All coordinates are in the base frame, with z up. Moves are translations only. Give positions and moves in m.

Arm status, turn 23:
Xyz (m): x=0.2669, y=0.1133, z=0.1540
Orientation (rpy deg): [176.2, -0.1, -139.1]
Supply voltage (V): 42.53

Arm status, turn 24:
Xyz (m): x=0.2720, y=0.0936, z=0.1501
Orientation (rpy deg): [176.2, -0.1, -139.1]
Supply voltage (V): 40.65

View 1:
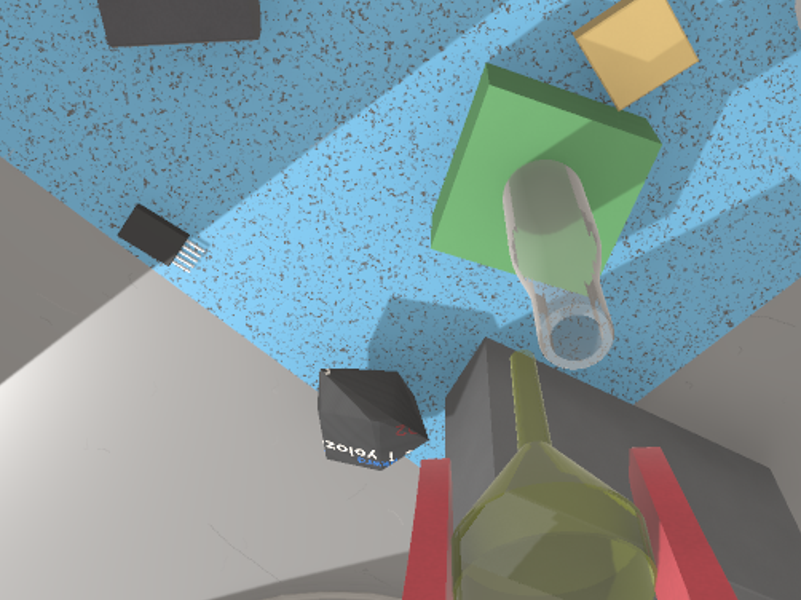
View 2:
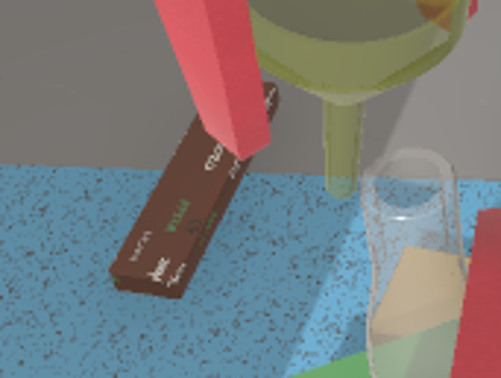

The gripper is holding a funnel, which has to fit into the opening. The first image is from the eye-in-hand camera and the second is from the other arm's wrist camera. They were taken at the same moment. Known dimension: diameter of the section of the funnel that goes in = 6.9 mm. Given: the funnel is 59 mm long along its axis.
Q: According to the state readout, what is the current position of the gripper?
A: x=0.2720, y=0.0936, z=0.1501
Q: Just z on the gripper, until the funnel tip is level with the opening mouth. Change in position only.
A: x=0.0000, y=0.0000, z=-0.0088
